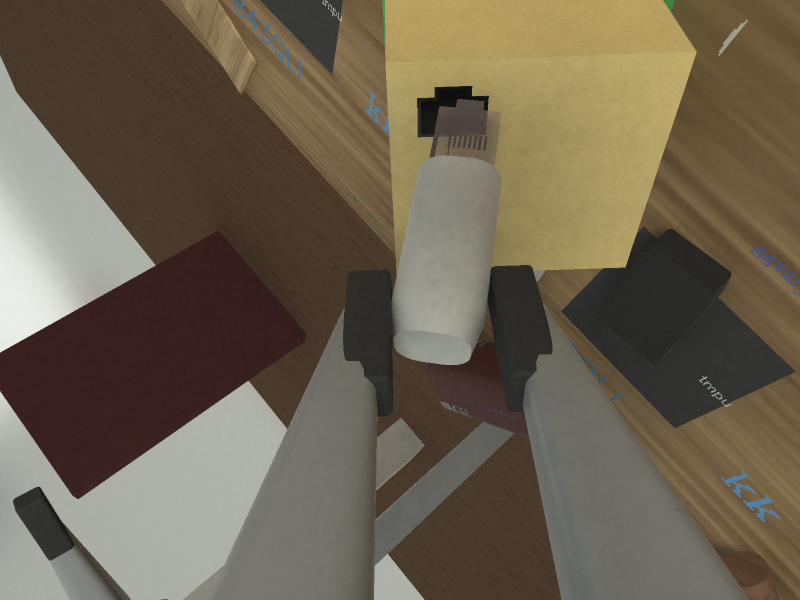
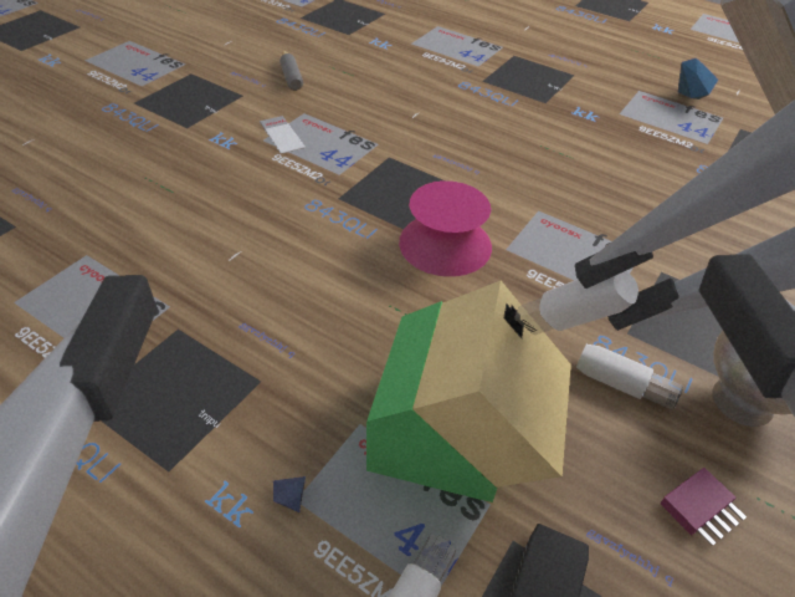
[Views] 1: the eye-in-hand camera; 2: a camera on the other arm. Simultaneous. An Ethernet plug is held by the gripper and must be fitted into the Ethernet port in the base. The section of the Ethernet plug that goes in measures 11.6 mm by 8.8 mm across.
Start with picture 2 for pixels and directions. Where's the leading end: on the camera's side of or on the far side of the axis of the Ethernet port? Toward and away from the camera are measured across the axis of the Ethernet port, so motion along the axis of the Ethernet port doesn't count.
Far side
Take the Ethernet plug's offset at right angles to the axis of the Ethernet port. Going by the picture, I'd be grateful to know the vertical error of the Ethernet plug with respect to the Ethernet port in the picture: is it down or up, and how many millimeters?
Down, 1.5 mm
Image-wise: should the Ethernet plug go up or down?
Up
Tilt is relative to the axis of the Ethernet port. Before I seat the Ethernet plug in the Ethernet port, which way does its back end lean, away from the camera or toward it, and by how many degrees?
Toward the camera, by 16 degrees.
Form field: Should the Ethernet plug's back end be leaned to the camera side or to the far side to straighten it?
The back end should be leaned 16° to the far side.
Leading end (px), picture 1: x=469, y=120
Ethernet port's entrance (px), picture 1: x=452, y=116
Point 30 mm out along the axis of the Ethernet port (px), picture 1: x=465, y=217
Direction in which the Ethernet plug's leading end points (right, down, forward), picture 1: [0.16, -0.86, 0.48]
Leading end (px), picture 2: x=526, y=320
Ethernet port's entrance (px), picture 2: x=514, y=321
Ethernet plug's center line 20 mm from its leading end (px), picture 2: x=563, y=307
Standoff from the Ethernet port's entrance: 3.6 mm
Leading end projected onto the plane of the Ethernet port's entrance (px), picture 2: x=518, y=323
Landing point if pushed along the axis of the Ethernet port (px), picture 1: x=467, y=110
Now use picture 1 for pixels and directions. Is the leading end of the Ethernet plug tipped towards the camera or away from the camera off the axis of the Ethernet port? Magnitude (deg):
10° towards
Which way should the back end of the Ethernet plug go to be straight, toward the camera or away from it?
Toward the camera, by 10°.
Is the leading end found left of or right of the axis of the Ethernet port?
Right
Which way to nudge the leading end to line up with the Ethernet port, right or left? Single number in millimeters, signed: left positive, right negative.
3.2
